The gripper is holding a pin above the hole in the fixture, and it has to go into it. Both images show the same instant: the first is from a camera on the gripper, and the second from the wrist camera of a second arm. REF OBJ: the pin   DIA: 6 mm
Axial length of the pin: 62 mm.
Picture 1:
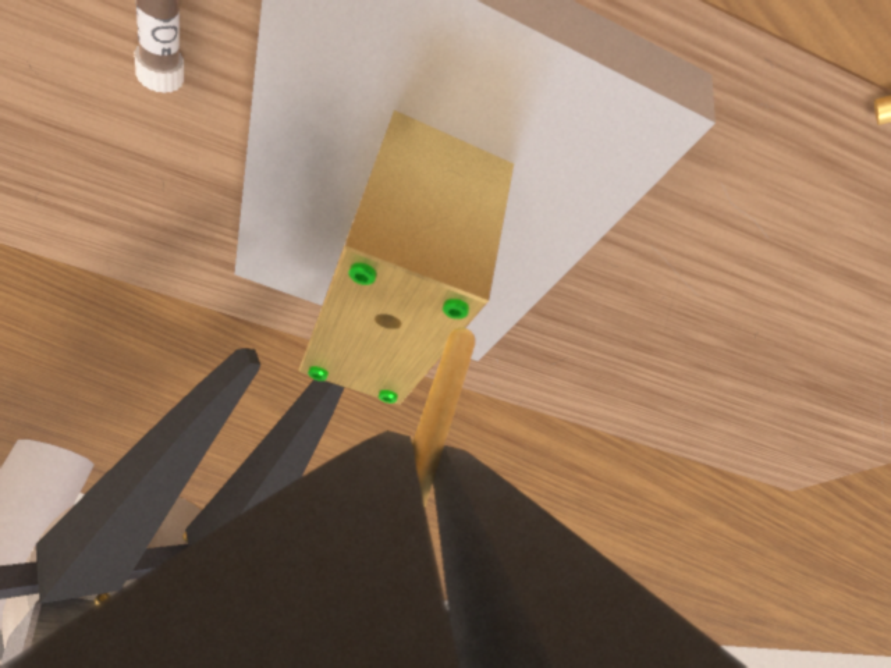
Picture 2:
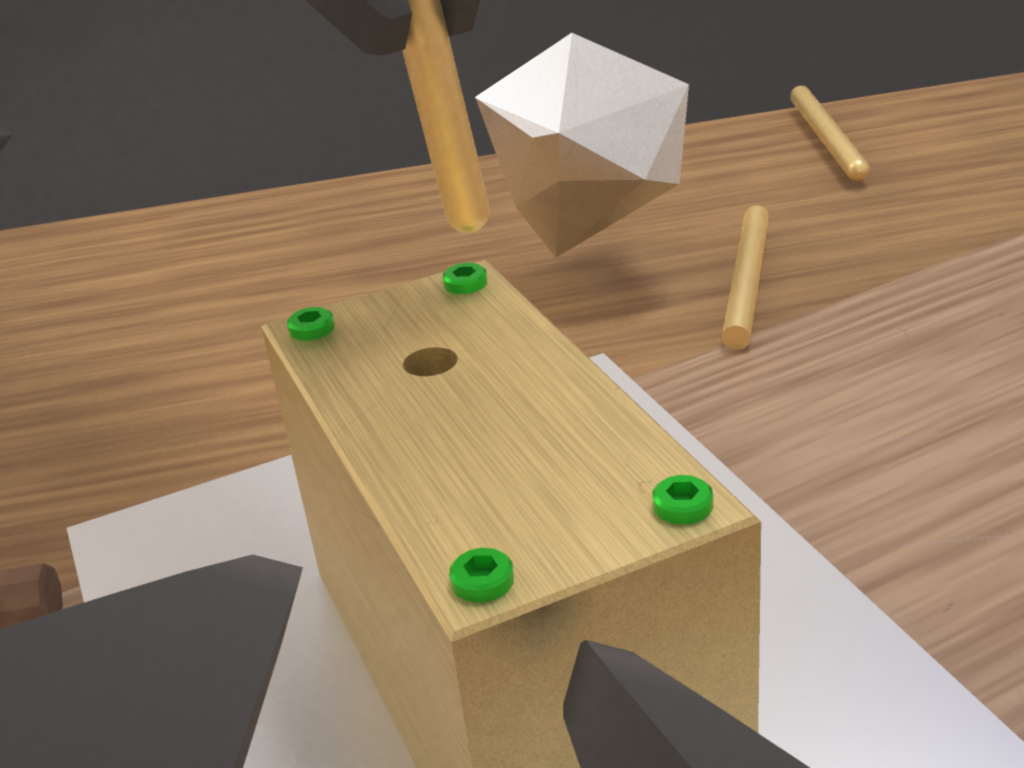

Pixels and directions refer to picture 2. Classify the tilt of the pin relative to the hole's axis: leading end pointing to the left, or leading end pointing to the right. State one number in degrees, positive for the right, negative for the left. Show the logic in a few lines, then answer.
Leading end at (472, 229)
30 mm back along its center line: (417, 10)
If it were straight, that would be at (444, 5)
The difference has a component of 27.4 px to the left
At about 8.25 px/mm, that's 27.4 / 8.25 = 3.3 mm
Its tail end leans asin(3.3 / 30) = 6° that way, so its leading end points to the right
Answer: 6

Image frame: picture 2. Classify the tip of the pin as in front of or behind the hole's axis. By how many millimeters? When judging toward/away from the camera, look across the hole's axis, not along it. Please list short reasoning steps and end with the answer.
Picture 2: leading end at (472, 229), hole at (430, 361)
Picture 1: leading end at (465, 330), hole at (388, 321)
Let g be the gap along the axis, d the offset away from picture 2's camera, and s the offset to the right in picture 2
s ≈ 7.6 mm
In picture 2 it looks 16.6 mm out along the axis: 0.86 g + 0.51 d - 0.01 s = 16.6
In picture 1 it looks -2.7 mm out along the axis: 0.86 g - 0.46 d + 0.22 s = -2.7
Solving: g = 6.5 mm, d = 21.7 mm
Answer: Behind, 21.7 mm
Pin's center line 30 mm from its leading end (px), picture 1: (424, 456)
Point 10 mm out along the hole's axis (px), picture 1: (377, 357)
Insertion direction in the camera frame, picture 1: [0.18, -0.84, 0.51]
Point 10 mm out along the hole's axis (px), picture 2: (419, 289)
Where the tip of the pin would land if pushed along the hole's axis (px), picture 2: (477, 272)
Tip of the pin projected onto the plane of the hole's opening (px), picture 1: (470, 306)

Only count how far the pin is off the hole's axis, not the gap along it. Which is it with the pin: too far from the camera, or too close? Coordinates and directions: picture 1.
Too close to the camera, 15.1 mm.

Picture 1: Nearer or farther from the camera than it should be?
nearer
